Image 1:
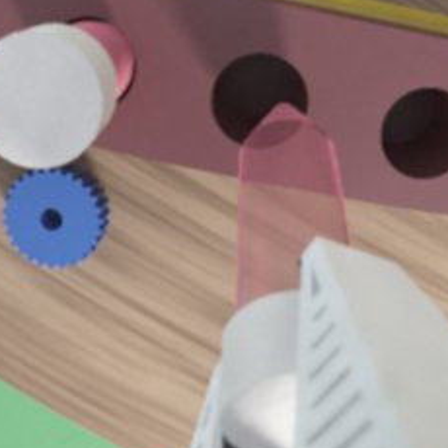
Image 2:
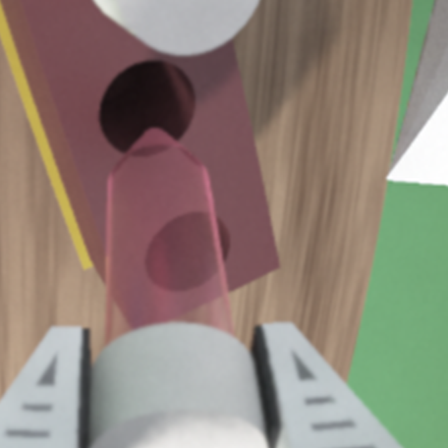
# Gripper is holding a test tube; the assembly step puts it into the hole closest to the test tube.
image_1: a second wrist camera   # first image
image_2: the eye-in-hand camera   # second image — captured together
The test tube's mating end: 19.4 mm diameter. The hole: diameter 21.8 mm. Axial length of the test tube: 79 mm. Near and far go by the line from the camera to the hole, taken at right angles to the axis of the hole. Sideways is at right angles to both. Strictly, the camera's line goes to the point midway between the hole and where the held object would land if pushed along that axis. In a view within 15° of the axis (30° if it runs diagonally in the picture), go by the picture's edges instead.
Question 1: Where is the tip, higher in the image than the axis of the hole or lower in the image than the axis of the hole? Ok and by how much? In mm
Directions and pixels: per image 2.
3.3 mm lower

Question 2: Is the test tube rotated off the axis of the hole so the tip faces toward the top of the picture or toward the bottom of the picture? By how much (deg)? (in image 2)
20° up

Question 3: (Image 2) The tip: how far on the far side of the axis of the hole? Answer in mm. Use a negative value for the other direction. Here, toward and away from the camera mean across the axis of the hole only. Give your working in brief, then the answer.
Tip at [154, 137], hole at [148, 109]
Gap along the axis ≈ 2.4 mm
Pushed straight in, it lands at [150, 133]
Its miss has a component of 18.7 px further from the camera
Scale that way ≈ 4.08 px/mm
Offset = 18.7 / 4.08 = 4.6 mm
Answer: 4.6

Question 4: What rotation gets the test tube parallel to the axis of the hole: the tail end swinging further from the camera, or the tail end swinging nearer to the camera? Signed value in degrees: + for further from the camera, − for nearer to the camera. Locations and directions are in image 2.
6
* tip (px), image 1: [283, 112]
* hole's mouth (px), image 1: [259, 101]
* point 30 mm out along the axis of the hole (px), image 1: [263, 132]
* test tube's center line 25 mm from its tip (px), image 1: [289, 183]
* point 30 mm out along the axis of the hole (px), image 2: [209, 167]
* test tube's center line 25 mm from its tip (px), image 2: [160, 211]
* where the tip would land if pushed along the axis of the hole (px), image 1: [283, 110]

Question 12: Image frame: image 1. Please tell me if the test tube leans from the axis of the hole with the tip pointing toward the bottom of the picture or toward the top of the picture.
up

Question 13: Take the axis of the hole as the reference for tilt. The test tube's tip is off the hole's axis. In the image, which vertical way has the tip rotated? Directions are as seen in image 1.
Up
